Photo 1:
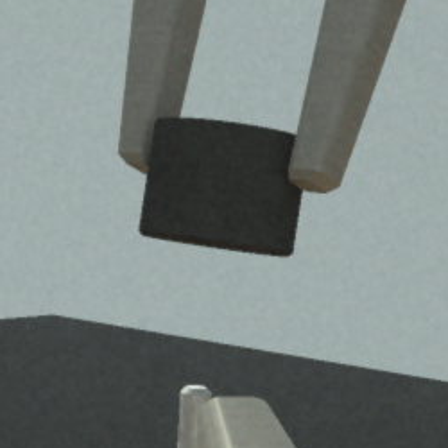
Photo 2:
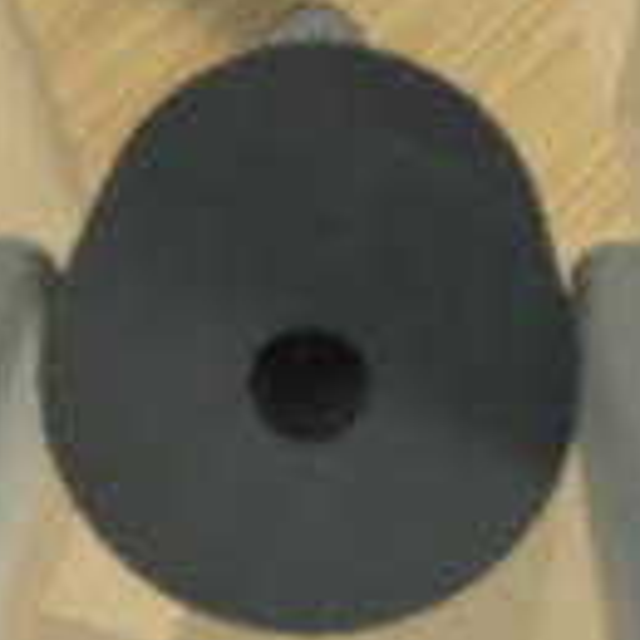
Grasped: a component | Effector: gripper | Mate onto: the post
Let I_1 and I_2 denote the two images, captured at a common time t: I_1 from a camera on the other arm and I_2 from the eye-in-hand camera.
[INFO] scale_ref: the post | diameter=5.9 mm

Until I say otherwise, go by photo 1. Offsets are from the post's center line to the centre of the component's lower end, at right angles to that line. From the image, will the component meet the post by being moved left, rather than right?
Yes
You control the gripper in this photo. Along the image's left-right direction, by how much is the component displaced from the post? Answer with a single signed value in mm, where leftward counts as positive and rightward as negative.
-2 mm
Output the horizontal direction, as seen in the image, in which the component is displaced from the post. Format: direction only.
right
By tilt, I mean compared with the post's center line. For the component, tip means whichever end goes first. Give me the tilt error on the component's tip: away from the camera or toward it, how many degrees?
Toward the camera, 6°
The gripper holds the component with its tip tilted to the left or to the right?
The tip is tilted to the left.
